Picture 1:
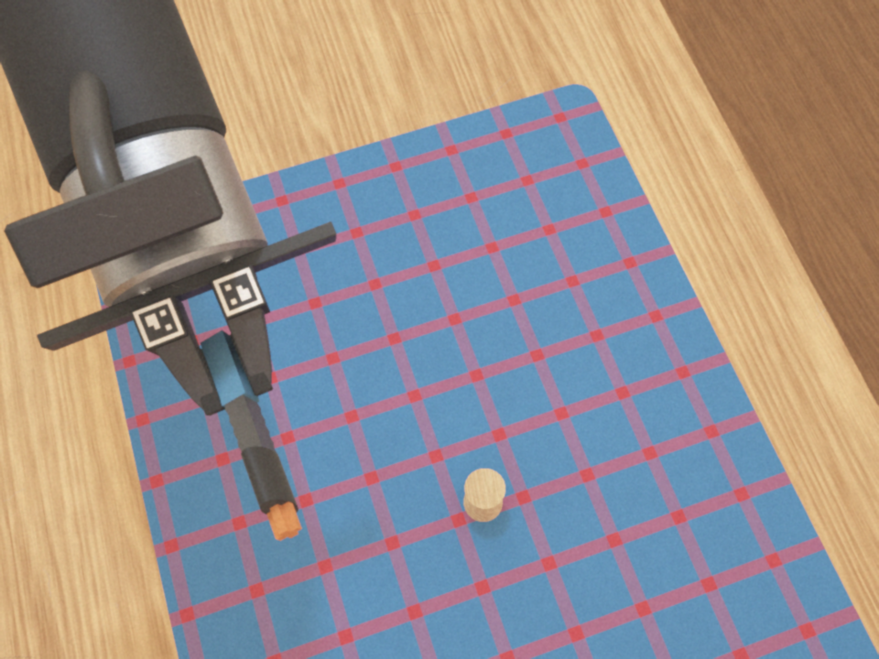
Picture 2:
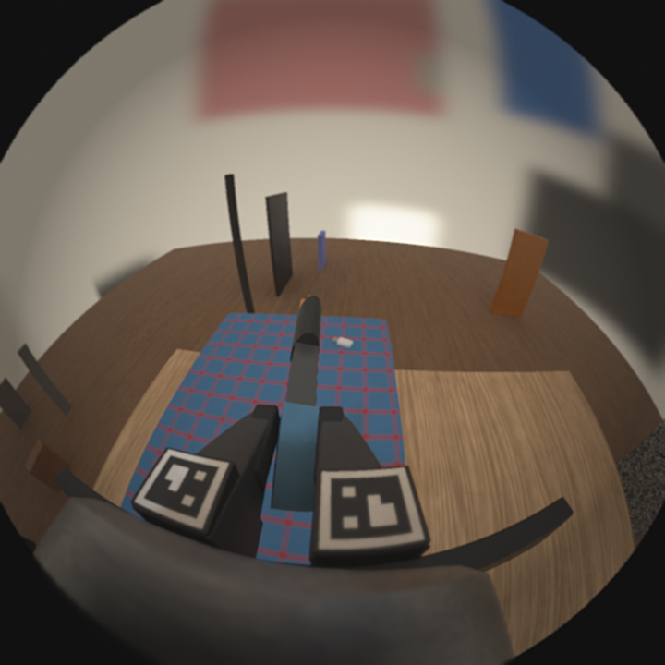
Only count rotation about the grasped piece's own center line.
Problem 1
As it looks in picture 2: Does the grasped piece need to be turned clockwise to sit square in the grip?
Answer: No

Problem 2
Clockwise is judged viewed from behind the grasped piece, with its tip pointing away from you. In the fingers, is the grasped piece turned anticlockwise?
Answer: No

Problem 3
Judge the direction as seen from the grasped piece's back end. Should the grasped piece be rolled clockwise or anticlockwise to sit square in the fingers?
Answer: Anticlockwise
